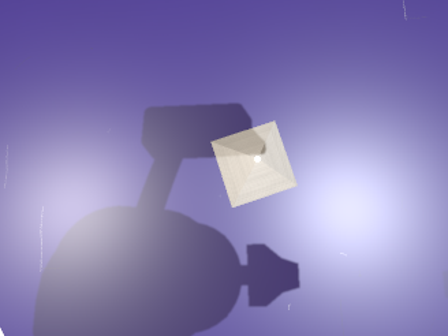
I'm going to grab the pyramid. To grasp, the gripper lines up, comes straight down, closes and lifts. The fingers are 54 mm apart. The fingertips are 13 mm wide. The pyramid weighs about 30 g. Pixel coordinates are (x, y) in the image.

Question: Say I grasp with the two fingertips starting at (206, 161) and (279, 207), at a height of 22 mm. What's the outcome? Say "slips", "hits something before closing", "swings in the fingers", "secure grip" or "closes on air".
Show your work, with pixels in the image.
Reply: Way in: clear.
The fingers overlap it by 10 mm from their tips.
They meet a corner or a slope.
That's too steep for friction to hold.
Answer: slips
